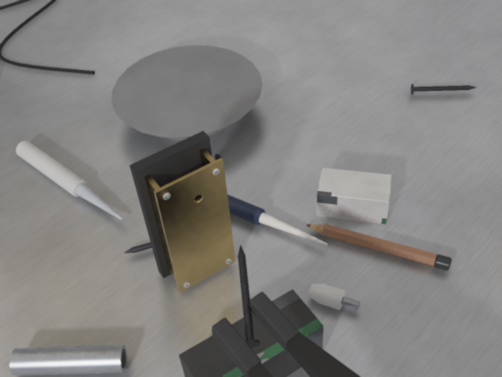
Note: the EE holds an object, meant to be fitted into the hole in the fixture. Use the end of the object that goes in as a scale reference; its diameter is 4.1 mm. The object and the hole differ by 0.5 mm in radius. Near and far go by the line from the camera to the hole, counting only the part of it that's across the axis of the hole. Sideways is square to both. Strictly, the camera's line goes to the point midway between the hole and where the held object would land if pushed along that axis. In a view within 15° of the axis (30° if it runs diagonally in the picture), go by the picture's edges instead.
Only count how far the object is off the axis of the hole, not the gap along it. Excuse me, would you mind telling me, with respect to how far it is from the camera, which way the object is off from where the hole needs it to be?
Too near the camera
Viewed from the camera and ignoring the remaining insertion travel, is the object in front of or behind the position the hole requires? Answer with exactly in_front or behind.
in_front
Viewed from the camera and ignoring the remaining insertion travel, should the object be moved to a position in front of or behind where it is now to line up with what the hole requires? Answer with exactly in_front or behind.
behind
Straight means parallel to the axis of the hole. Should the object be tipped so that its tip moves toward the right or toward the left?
Its tip should move toward the left.
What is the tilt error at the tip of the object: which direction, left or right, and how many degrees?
Right, 30.7°
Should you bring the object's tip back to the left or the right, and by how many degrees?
The left, 30.7°
